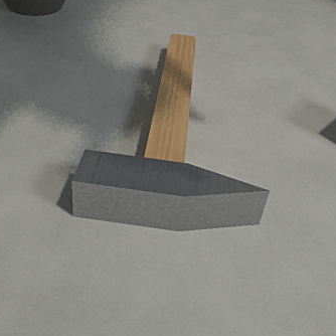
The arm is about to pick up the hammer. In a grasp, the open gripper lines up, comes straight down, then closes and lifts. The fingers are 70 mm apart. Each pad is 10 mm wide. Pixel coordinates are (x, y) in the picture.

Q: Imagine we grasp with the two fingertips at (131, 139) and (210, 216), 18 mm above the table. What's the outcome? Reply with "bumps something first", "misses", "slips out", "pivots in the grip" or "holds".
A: holds
